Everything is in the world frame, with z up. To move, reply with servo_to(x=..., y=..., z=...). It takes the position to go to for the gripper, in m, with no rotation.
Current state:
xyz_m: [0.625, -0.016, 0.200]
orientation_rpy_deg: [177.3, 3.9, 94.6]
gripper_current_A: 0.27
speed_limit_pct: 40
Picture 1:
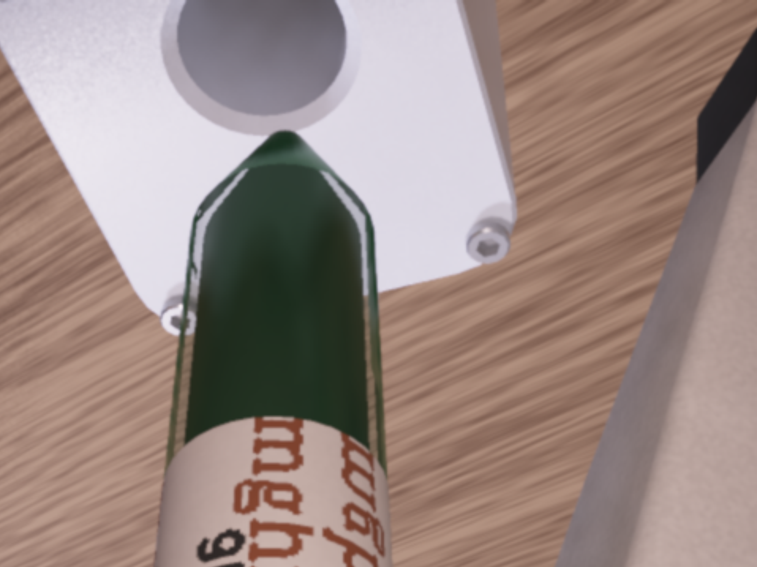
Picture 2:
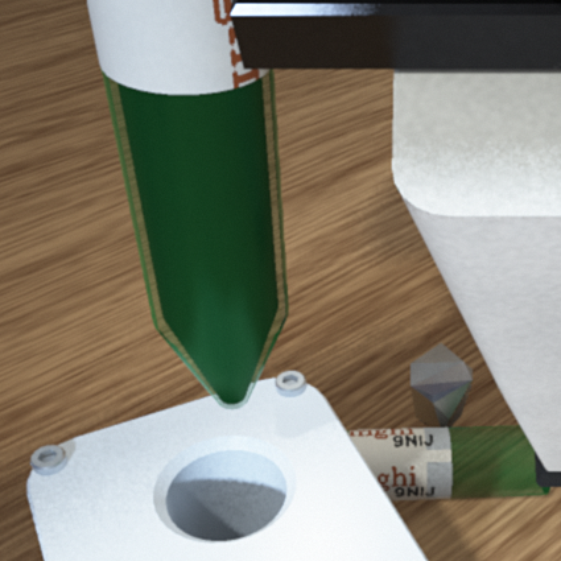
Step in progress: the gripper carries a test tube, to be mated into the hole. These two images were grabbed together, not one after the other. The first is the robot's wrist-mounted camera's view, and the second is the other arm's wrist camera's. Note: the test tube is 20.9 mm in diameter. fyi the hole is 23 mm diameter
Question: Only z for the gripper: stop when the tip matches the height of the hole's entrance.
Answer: servo_to(x=0.625, y=-0.016, z=0.177)

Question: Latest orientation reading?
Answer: [177.3, 3.9, 94.6]
